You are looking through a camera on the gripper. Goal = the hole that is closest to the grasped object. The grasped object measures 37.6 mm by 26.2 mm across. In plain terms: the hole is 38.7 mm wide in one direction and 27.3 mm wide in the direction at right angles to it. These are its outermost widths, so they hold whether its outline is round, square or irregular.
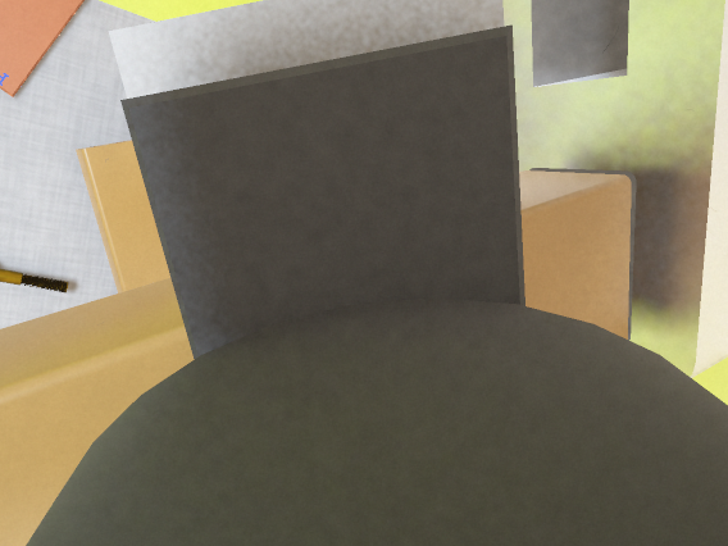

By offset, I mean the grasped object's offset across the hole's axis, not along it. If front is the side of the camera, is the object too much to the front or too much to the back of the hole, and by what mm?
Too much to the front, 5.7 mm.

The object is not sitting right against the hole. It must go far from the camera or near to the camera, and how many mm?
Far from the camera, by 5.7 mm.

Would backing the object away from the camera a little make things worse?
No
